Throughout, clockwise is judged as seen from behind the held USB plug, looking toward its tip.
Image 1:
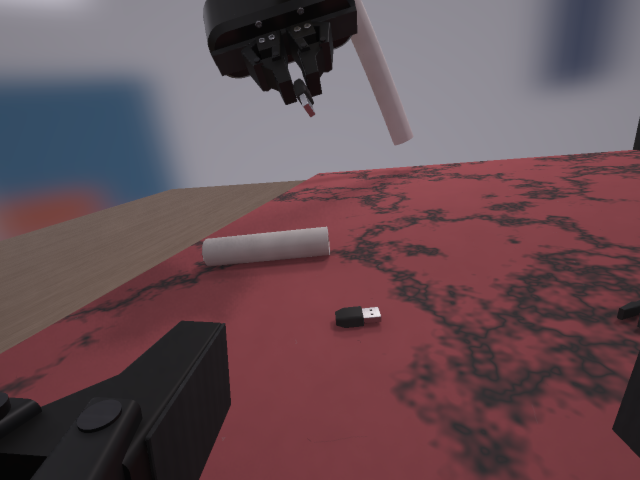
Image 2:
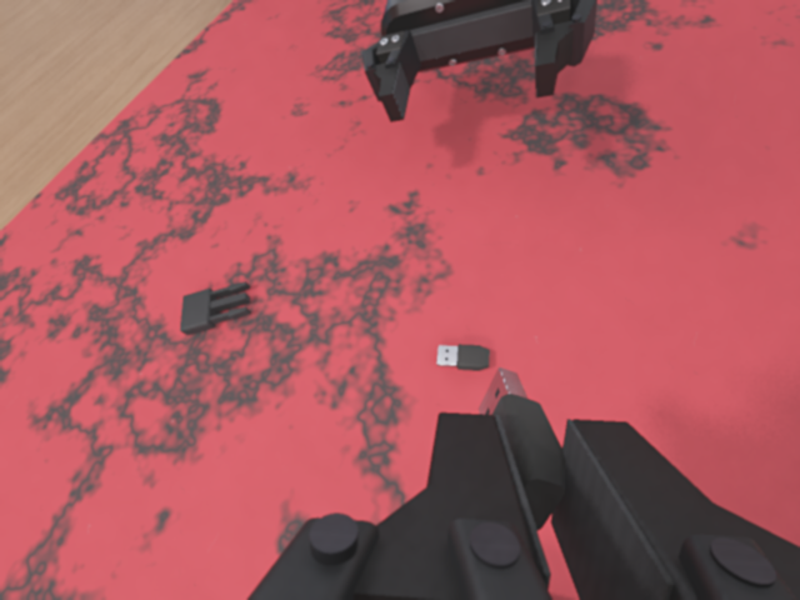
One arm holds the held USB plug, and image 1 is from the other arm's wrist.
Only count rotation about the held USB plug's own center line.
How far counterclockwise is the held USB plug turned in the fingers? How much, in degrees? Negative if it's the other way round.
-17
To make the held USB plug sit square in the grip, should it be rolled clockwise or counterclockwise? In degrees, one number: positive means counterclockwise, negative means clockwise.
+17
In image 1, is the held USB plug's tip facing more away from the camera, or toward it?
Toward
